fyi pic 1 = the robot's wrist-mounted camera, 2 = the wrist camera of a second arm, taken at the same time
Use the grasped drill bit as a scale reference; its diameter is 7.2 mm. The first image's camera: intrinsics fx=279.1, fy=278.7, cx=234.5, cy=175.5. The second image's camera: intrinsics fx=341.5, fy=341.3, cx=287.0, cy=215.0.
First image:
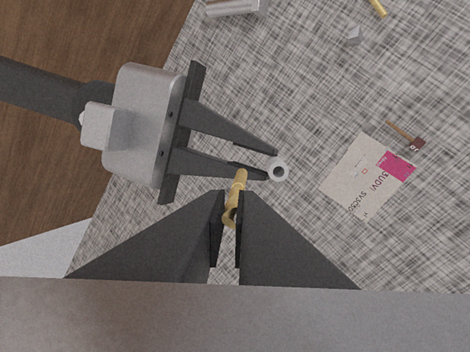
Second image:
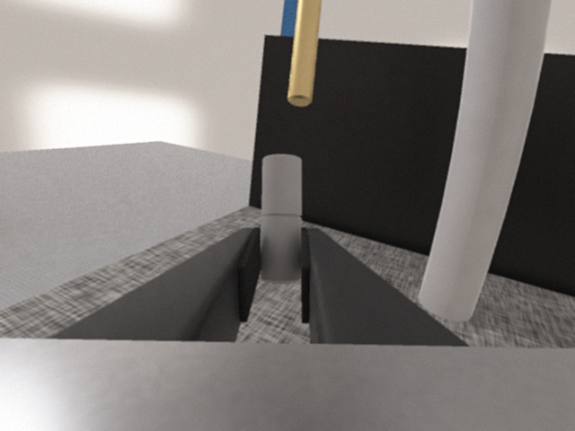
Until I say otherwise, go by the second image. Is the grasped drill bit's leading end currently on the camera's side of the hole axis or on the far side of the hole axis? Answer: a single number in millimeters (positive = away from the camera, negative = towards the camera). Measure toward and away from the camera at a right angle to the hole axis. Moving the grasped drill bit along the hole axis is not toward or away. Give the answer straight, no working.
-24
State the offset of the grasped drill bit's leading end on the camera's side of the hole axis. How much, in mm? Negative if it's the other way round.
24
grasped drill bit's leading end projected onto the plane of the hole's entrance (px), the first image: (242, 170)
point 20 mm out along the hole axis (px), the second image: (282, 106)
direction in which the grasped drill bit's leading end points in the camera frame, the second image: [-0.10, 0.99, -0.07]
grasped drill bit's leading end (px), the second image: (299, 102)
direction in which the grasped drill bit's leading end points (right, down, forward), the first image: [0.09, -0.25, 0.97]
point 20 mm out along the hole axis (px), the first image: (282, 176)
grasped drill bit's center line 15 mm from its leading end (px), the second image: (304, 54)
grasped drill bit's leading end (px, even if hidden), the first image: (242, 173)
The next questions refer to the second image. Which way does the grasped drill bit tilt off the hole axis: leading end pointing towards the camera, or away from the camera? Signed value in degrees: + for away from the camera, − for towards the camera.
1
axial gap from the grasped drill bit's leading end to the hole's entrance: 11 mm
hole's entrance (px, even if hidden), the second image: (282, 159)
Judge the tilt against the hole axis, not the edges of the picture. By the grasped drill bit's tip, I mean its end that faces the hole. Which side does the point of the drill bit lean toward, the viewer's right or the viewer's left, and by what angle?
The viewer's left, 5°
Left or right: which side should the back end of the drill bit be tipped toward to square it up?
Left
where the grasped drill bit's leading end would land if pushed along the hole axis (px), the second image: (299, 138)
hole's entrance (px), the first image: (278, 171)
